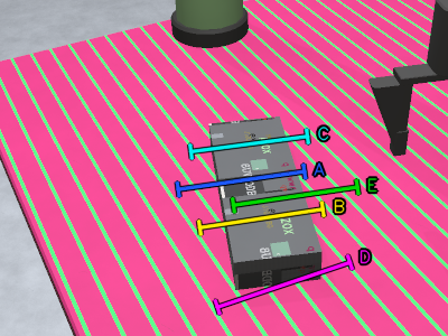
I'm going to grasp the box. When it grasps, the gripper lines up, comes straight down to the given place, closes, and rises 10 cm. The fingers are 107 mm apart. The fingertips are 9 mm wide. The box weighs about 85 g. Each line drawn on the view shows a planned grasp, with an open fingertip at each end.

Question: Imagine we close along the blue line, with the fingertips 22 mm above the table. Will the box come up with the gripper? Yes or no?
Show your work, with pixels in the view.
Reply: Open fingertips: (178, 189) and (304, 171)
Way in: clear.
The fingers overlap it by 7 mm from their tips.
Width at the pads: 64 mm
Once gripped, the pads press on it head-on.
Weight: about 85 g
Center of mass: (259, 194), 13 mm horizontally from the middle of where it's gripped
The pads can hold that.
Answer: Yes
